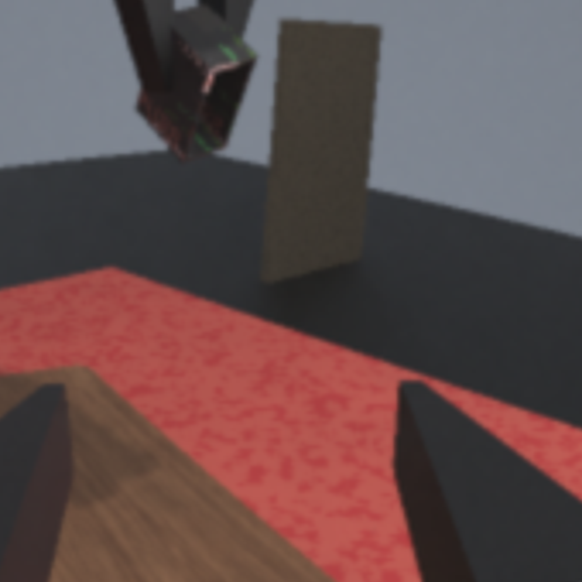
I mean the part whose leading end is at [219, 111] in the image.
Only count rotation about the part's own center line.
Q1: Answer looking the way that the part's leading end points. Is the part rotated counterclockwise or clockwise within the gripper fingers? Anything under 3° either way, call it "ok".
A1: clockwise

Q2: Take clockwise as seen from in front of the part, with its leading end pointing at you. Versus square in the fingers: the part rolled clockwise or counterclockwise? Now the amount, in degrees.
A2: counterclockwise, 14°
